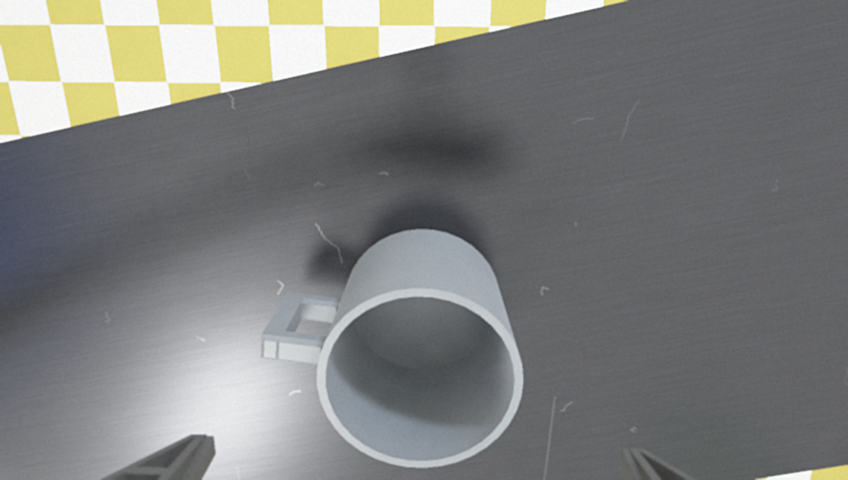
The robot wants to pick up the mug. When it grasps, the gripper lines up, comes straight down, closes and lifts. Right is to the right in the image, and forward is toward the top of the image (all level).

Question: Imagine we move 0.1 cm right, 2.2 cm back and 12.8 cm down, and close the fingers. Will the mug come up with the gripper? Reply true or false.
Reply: true

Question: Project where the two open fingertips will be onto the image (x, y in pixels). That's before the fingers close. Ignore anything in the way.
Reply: (329, 295) and (521, 301)

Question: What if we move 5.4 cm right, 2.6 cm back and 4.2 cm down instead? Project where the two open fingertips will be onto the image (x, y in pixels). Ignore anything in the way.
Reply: (454, 424) and (742, 434)

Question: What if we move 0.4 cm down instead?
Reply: (222, 431) and (612, 445)
